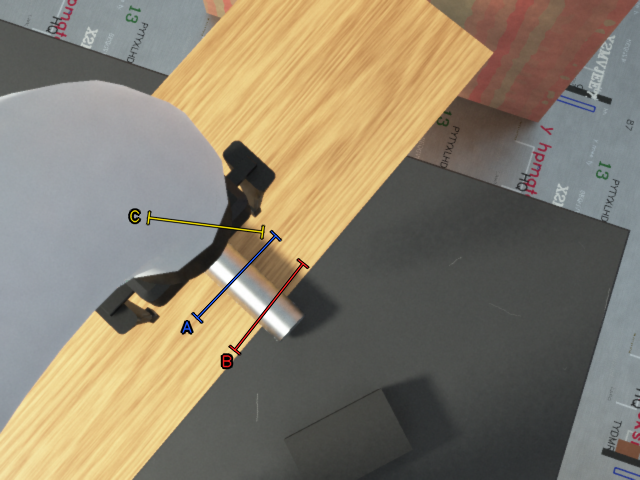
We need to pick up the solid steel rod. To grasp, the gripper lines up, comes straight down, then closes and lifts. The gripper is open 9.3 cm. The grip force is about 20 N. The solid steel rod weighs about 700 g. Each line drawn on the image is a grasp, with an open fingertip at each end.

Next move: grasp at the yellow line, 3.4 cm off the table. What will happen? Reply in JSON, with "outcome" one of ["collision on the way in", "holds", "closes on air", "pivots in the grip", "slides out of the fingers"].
{"outcome": "closes on air"}
